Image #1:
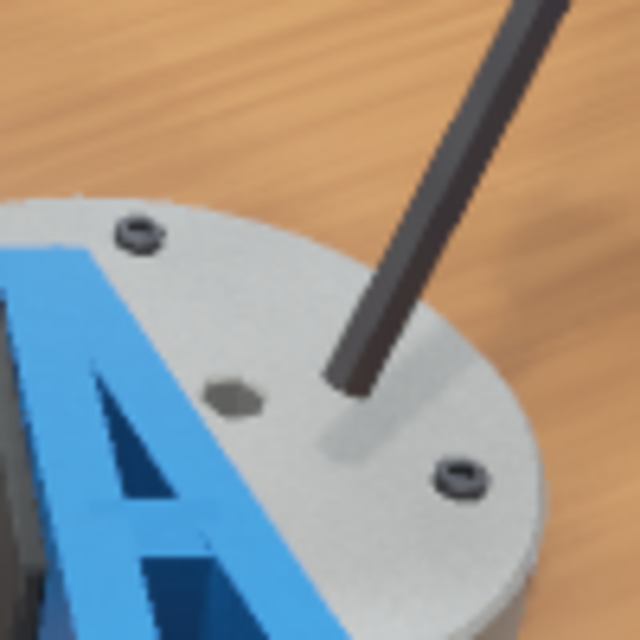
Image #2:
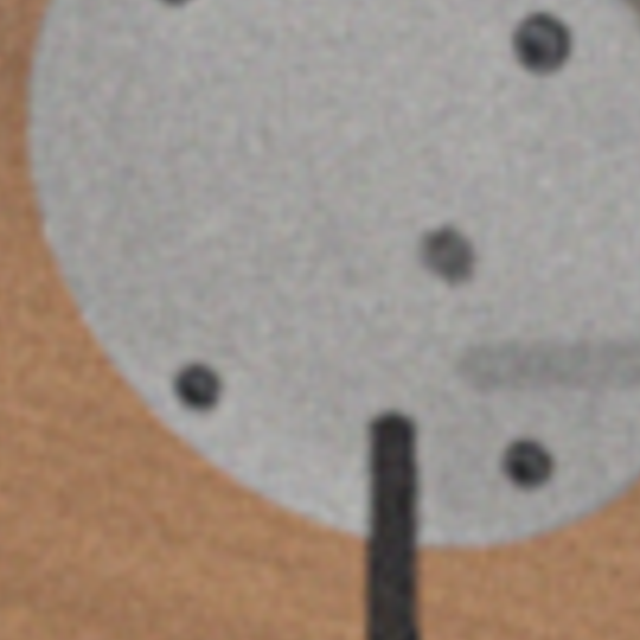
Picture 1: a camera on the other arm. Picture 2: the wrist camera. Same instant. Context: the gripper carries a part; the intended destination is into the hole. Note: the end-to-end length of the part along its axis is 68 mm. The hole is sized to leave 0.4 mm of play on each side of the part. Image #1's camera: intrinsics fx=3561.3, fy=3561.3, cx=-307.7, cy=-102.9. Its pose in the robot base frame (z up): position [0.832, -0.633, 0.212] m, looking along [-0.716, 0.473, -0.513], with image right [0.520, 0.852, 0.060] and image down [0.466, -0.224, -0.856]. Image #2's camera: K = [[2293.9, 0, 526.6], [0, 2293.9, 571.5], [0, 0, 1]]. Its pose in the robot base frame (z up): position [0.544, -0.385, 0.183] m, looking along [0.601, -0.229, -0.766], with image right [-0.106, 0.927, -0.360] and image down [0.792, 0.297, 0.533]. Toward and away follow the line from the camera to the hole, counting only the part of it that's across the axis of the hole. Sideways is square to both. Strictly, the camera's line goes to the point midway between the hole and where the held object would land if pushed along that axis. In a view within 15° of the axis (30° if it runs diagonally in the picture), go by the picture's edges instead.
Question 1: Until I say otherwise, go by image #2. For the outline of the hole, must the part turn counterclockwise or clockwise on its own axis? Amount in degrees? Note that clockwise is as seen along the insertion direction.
Can't tell exactly from this view: probably between 27° clockwise and 6° counterclockwise. A closer look or another angle would help.
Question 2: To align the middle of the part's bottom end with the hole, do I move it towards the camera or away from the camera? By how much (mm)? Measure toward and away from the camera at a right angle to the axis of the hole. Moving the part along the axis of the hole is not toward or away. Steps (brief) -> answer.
Image #2: tip at (392, 431), hole at (447, 258)
Image #1: tip at (344, 387), hole at (234, 395)
Let g be the gap along the axis, d the offset away from image #2's camera, and s the offset to the right in image #2
s ≈ 6.4 mm
In image #2 it looks 15.0 mm out along the axis: 0.58 g + 0.82 d - 0.02 s = 15.0
In image #1 it looks 2.6 mm out along the axis: 0.79 g - 0.59 d + 0.16 s = 2.6
Solving: g = 10.3 mm, d = 11.1 mm
Answer: Towards, 11.1 mm
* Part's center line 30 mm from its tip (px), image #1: (499, 85)
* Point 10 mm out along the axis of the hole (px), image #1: (249, 308)
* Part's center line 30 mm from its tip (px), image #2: (393, 631)
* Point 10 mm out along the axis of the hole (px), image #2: (403, 307)
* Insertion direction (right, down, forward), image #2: [0.36, -0.53, 0.77]
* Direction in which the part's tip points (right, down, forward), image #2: [-0.05, -0.59, 0.81]
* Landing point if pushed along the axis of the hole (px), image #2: (436, 378)
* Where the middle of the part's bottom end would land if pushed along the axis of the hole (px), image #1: (326, 478)
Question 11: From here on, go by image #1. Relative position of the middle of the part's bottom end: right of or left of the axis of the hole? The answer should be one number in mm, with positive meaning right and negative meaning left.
+9.3
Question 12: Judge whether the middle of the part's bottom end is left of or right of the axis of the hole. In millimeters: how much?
Right, 9.3 mm
